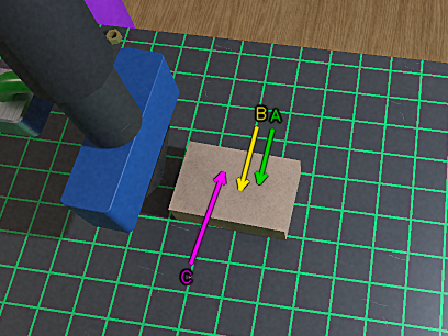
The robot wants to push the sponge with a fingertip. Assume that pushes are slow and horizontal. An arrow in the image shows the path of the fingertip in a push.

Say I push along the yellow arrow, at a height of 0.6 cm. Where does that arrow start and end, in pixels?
From (256, 128) to (240, 188)

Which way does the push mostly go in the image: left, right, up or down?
down

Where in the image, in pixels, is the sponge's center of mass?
(237, 190)

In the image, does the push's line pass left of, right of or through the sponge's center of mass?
Through it

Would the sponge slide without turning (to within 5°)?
Yes.
